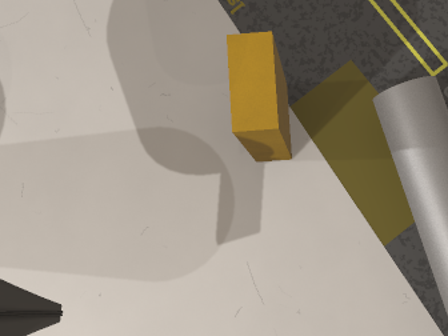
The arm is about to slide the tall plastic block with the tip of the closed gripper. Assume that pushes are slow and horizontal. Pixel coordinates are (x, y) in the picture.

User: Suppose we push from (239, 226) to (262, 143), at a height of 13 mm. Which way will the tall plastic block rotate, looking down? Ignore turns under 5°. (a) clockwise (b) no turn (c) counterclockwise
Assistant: b

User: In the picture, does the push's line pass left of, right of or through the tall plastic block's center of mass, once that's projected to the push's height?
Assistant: Through it

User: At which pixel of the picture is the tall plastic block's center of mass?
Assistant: (263, 104)

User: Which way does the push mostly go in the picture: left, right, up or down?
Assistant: up
